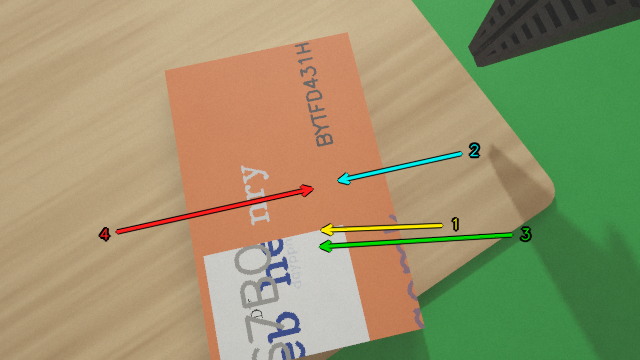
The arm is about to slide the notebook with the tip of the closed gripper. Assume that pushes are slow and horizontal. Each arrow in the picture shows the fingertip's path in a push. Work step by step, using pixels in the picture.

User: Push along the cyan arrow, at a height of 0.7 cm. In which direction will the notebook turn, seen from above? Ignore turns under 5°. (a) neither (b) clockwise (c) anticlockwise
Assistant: Center of mass: [287, 193]
Path: [460, 153] to [339, 180]
The line of the push goes through the center of mass.
That leaves almost no lever to turn it.
Answer: a
